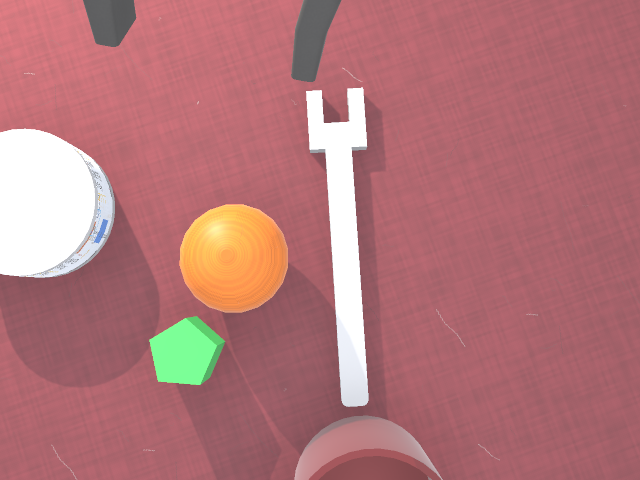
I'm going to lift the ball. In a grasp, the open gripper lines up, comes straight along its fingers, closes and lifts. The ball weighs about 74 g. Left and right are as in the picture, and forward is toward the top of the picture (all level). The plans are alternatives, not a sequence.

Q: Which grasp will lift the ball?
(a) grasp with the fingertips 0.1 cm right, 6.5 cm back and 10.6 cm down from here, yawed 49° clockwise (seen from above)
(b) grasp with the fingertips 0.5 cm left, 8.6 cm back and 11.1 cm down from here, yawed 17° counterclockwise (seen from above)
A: (b)

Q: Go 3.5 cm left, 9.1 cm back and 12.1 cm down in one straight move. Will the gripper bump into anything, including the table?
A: Yes.

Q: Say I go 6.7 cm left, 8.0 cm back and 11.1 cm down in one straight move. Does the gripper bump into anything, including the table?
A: Yes.
